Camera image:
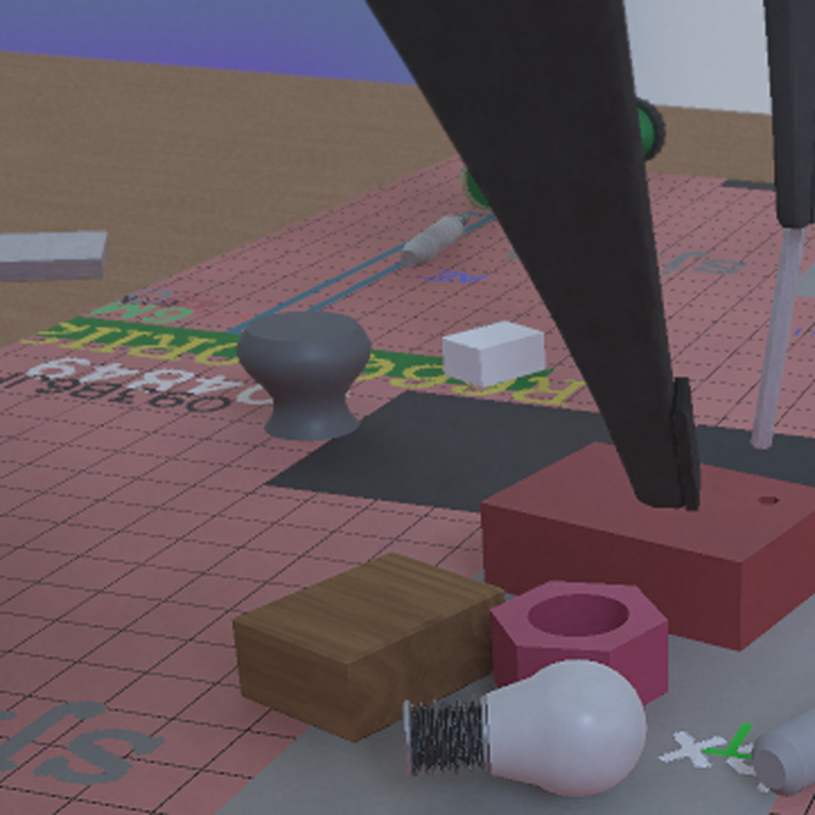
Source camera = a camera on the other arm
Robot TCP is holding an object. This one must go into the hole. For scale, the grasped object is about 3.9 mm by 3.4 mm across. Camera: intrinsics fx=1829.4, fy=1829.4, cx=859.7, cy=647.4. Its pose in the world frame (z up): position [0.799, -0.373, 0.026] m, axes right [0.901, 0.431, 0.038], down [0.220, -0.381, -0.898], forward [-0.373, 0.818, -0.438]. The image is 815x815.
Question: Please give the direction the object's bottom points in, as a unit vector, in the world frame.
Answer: [-0.16, 0.02, -0.99]
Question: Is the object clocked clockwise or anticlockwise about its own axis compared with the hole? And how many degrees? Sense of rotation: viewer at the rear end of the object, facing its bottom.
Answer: Can't tell exactly from this view: somewhere between 13° clockwise and 38° anticlockwise. I'd look again from closer, or from another side.
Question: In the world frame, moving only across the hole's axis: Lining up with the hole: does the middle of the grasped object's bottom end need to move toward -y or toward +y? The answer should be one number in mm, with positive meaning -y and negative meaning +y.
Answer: 3.3
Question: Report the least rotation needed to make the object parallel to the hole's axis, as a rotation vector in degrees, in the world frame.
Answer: [-1, -9, 0]
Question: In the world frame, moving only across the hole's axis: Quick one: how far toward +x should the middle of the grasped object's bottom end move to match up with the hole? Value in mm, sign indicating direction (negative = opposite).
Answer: 3.5
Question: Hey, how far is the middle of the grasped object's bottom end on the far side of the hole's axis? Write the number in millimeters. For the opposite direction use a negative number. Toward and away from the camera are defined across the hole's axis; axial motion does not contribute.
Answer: 4.6
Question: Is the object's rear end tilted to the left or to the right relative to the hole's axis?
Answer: right
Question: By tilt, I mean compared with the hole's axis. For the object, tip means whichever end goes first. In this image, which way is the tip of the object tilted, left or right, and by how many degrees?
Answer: Left, 8 degrees
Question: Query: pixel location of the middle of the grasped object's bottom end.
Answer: (760, 445)
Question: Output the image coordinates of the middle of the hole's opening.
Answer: (768, 500)
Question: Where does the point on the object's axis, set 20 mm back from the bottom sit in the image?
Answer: (776, 346)
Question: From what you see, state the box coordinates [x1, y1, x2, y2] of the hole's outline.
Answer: [756, 496, 779, 504]
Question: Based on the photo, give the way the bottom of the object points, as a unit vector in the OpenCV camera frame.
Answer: [-0.17, 0.85, 0.50]
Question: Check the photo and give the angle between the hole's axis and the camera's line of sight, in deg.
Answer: 69
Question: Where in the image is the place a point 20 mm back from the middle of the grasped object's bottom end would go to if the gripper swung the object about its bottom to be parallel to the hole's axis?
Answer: (762, 341)
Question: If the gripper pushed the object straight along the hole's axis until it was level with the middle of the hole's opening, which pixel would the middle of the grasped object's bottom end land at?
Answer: (760, 491)
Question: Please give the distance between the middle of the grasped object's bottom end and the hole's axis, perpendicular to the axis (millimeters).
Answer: 4.9
